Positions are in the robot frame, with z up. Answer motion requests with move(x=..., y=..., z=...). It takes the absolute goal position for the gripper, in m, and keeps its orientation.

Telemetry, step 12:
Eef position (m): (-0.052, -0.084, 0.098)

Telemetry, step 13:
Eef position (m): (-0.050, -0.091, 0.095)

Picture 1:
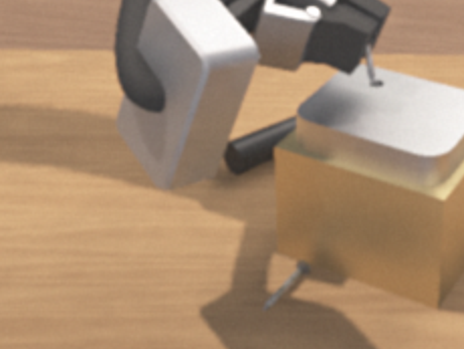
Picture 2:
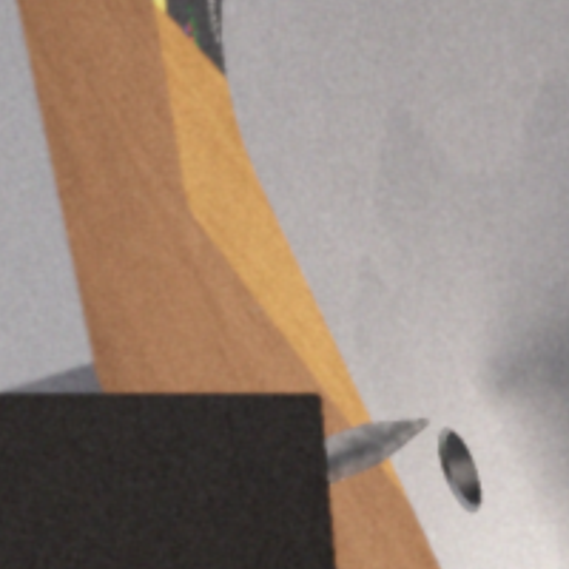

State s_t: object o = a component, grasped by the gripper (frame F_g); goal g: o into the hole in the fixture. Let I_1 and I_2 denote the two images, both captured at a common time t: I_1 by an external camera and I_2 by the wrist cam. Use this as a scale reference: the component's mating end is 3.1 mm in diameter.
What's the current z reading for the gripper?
0.095 m

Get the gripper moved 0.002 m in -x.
move(x=-0.052, y=-0.091, z=0.095)
